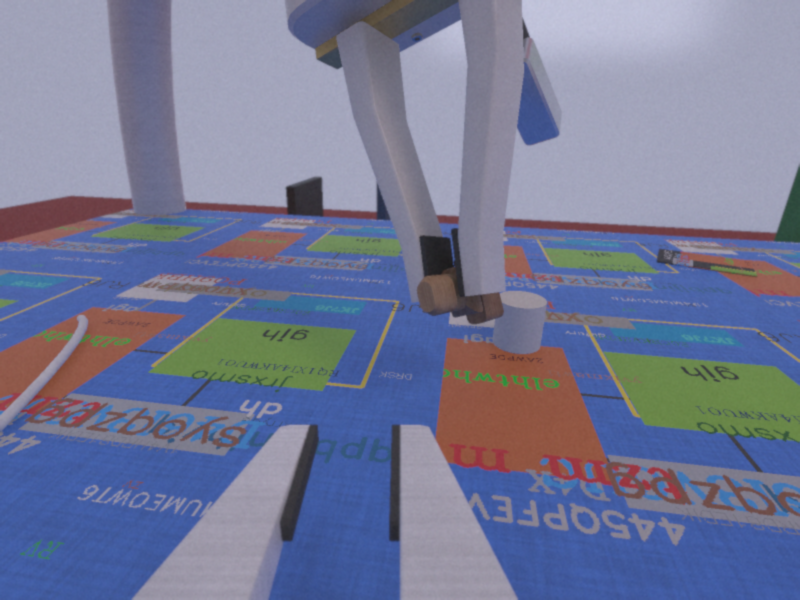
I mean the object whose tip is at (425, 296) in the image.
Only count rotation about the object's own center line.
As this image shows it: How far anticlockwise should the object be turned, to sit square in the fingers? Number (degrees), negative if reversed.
-6.4

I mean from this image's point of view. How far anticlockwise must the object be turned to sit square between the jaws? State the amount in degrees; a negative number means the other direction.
-6.4

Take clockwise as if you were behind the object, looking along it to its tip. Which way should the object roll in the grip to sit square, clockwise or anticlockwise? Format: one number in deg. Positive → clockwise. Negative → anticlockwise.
-6.4

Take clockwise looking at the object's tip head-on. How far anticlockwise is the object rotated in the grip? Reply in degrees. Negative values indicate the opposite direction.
+6.4
